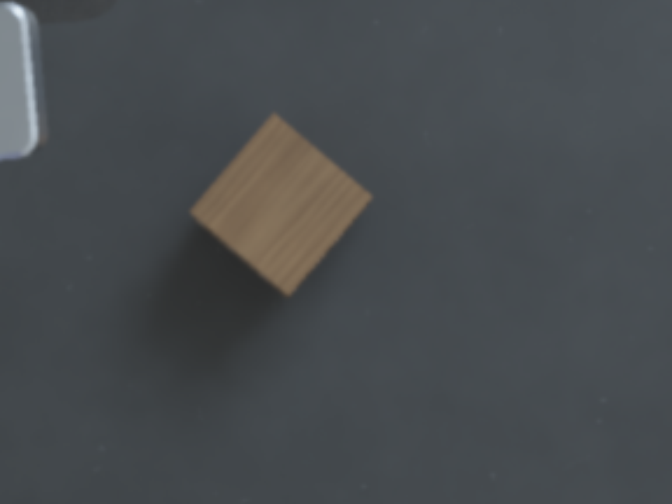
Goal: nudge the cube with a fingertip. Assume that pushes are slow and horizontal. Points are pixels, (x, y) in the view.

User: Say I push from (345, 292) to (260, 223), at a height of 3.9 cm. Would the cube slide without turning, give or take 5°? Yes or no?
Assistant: No
